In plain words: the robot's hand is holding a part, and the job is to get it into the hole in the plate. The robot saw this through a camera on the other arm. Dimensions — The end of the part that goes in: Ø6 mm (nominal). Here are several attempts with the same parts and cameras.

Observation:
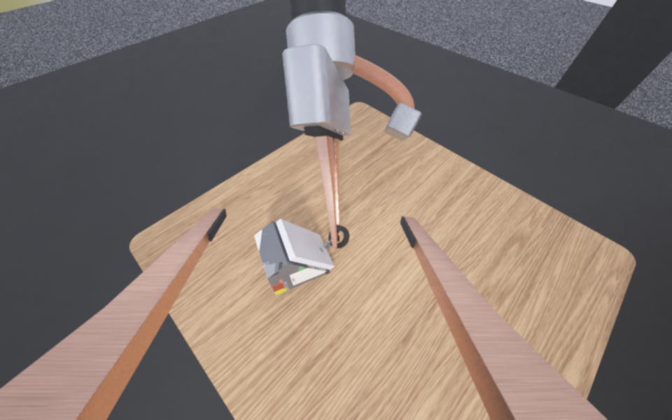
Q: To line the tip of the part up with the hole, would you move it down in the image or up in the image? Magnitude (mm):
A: 0.0 mm
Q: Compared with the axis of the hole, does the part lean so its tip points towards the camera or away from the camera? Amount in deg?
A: 0°
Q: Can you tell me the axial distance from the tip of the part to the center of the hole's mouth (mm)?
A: 4.8 mm

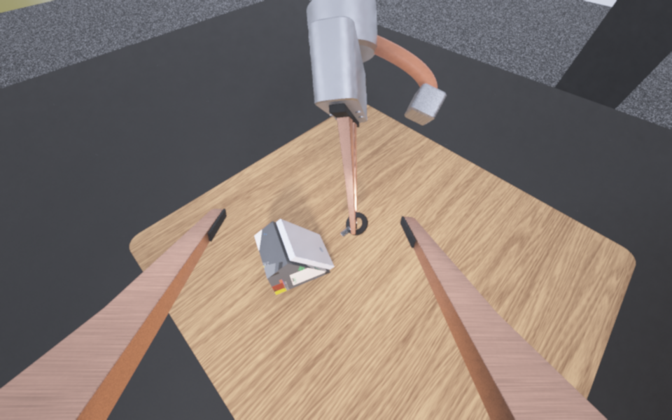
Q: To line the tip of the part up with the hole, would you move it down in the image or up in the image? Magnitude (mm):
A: 0.0 mm
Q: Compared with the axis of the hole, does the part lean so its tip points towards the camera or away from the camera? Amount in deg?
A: 0°
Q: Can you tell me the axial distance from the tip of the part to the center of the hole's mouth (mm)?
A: 28.8 mm

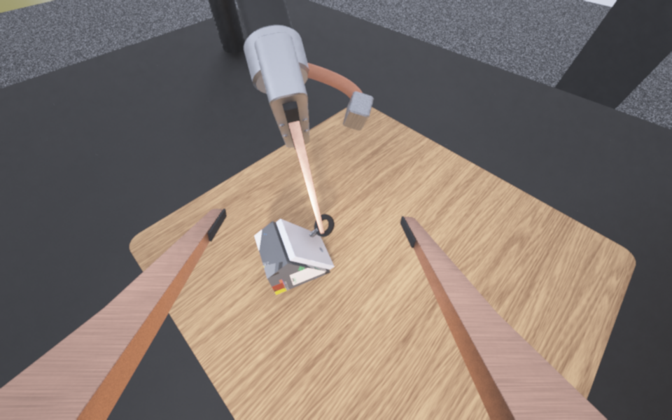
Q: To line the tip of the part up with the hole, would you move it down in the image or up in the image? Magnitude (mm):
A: Down, 18.8 mm
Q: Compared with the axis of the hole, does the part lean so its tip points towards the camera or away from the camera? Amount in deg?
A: Away, 5°
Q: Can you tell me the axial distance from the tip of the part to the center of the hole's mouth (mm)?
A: 0.4 mm

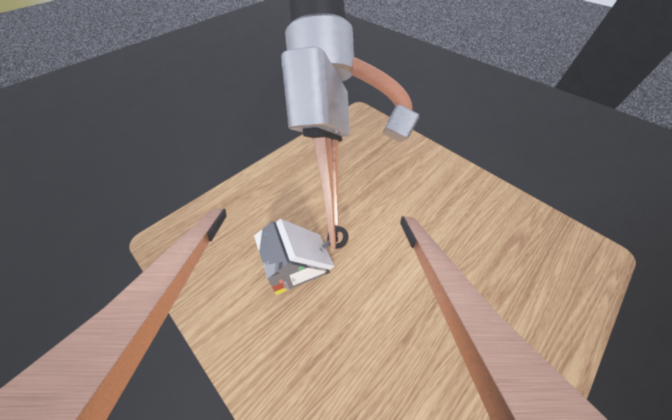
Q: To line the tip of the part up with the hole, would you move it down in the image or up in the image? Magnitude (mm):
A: Down, 1.2 mm
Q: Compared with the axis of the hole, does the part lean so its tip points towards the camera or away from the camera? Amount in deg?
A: Towards, 5°
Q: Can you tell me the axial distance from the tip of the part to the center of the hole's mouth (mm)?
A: 3.1 mm

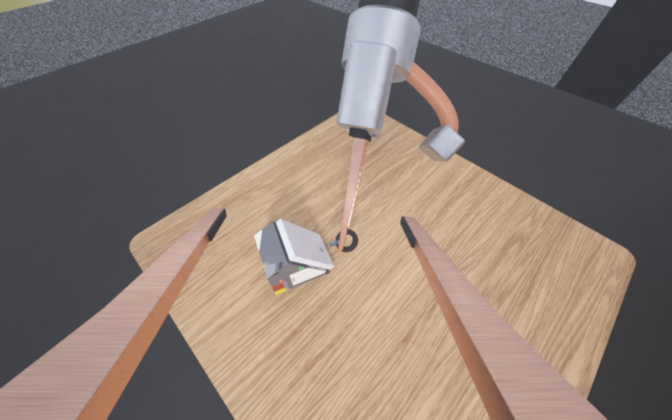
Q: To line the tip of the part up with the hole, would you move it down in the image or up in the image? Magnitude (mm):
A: Up, 0.5 mm
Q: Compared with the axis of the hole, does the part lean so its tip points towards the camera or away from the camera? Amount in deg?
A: 0°
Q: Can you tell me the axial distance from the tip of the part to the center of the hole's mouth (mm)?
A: 12.2 mm

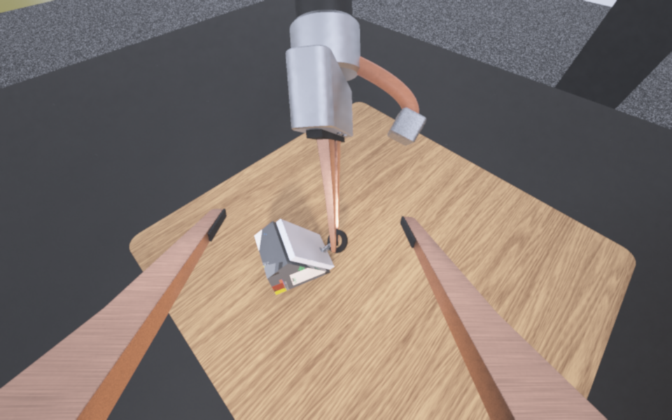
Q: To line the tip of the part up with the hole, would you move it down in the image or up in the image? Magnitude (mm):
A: Up, 2.4 mm
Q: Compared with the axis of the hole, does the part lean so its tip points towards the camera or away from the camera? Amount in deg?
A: Away, 8°
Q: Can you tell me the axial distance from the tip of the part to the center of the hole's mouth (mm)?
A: 2.9 mm

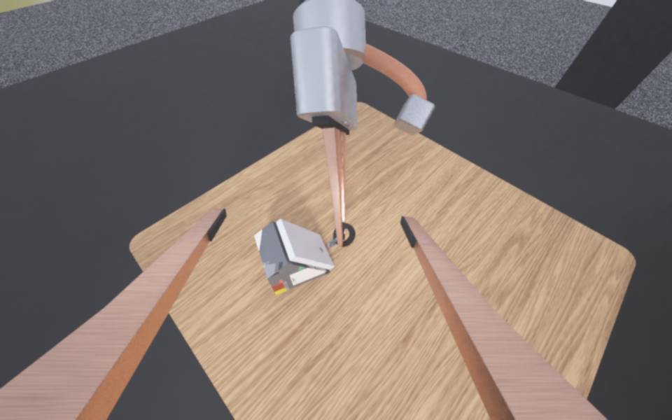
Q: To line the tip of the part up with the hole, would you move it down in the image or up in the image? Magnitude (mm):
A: Up, 1.4 mm
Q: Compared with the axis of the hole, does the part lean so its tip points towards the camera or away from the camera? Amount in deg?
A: 0°
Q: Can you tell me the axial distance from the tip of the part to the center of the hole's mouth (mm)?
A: 13.8 mm

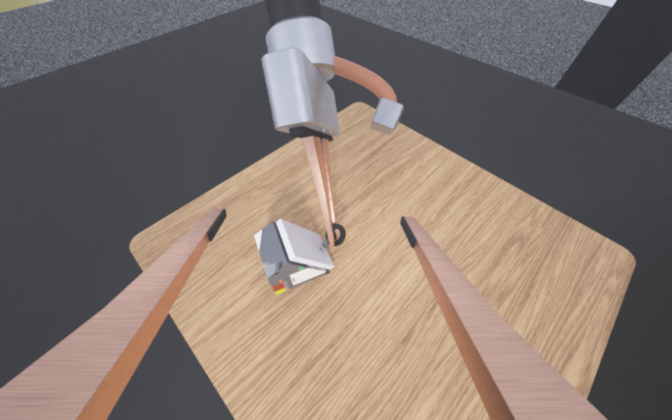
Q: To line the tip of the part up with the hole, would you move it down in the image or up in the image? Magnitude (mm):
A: Down, 2.1 mm
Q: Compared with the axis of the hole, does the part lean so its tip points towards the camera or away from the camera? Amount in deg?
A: 0°
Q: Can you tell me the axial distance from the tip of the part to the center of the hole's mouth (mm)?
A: 2.3 mm
